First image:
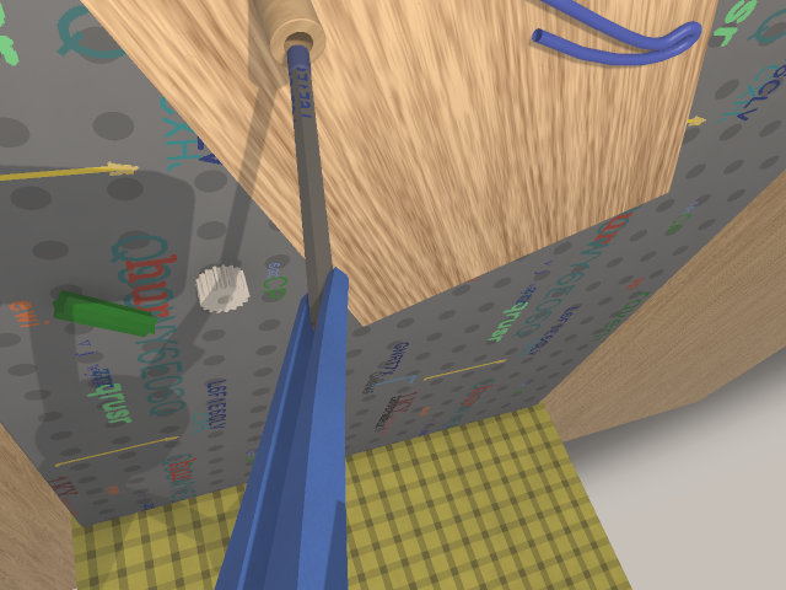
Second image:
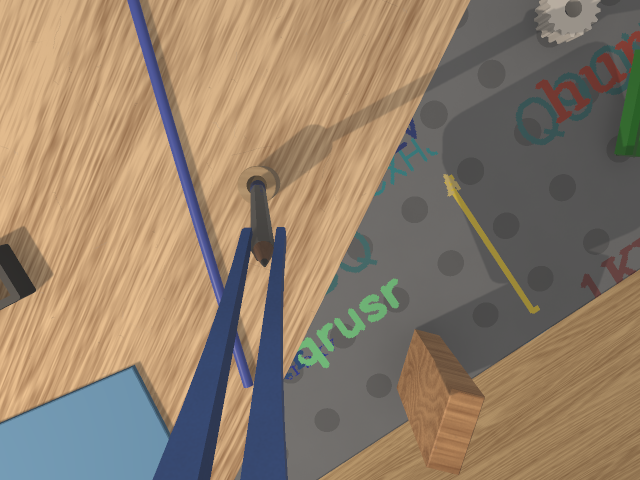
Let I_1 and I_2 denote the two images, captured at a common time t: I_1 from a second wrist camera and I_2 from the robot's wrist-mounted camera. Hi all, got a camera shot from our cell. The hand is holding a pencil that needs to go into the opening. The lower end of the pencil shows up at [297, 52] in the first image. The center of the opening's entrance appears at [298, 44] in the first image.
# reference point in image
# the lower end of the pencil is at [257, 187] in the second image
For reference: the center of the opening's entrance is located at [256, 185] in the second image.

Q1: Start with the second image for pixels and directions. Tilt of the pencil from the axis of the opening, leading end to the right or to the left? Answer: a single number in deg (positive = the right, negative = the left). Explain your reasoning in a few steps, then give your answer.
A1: Leading end at [257, 187]
50 mm back along its center line: [259, 208]
If it were straight, that would be at [245, 191]
The difference has a component of 13.9 px to the right
At about 2.31 px/mm, that's 13.9 / 2.31 = 6.0 mm
Its rear end leans asin(6.0 / 50) = 7° that way, so its leading end points to the left
Answer: -7
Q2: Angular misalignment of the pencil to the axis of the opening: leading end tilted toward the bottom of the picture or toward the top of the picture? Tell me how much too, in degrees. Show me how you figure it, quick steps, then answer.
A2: Leading end at [257, 187]
50 mm back along its center line: [259, 208]
If it were straight, that would be at [245, 191]
The difference has a component of 16.8 px toward the bottom of the picture
At about 2.31 px/mm, that's 16.8 / 2.31 = 7.3 mm
Its rear end leans asin(7.3 / 50) = 8° that way, so its leading end points toward the top of the picture
Answer: 8 deg up
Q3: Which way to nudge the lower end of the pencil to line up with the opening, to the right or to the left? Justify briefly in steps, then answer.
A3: Leading end at [257, 187], opening at [256, 185]
Gap along the axis ≈ 3.6 mm
Pushed straight in, it lands at [258, 186]
Its miss has a component of 1.7 px to the right
Scale that way ≈ 1.87 px/mm
Offset = 1.7 / 1.87 = 0.9 mm
Answer: Left
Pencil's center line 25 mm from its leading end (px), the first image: [302, 101]
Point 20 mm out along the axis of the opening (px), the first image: [313, 82]
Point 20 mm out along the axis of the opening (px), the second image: [252, 187]
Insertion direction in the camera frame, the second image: [-0.01, -0.14, 0.99]
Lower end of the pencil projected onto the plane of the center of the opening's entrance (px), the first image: [295, 45]
